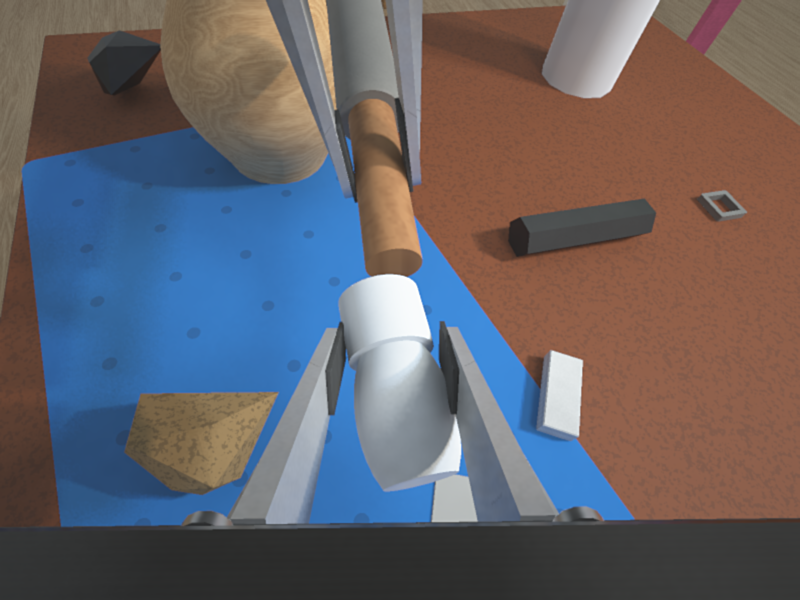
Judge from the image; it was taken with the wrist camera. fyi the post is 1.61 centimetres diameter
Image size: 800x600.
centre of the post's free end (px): (394, 265)
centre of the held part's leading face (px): (378, 297)
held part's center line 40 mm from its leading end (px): (413, 446)
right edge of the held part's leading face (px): (416, 288)
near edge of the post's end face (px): (392, 249)
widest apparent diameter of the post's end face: 58 px
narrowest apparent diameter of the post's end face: 31 px
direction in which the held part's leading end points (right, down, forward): [-0.22, -0.84, 0.50]
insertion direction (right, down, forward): [-0.13, -0.87, 0.48]
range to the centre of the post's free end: 11.5 cm
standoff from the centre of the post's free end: 8 mm
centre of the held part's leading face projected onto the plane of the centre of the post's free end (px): (374, 272)

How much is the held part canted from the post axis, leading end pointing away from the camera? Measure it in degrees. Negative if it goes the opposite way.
1.5

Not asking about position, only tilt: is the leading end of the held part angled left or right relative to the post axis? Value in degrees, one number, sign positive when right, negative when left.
-5.2

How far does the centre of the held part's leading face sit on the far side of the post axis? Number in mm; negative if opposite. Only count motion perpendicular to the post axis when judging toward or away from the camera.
2

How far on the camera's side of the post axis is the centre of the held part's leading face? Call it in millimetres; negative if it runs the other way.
-2
